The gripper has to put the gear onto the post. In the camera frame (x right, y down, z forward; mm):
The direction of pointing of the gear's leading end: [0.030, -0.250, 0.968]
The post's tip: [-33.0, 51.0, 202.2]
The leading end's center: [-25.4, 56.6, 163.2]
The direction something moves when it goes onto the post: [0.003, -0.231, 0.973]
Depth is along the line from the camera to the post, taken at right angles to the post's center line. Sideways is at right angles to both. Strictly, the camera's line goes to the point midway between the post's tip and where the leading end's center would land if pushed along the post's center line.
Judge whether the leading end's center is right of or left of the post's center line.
Right

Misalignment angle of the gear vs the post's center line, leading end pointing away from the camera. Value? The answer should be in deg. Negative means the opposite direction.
-1.5

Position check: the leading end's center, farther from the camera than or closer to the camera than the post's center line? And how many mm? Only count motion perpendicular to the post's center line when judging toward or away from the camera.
Closer, 5.7 mm

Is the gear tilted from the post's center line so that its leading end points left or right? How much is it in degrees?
Right, 1.2°
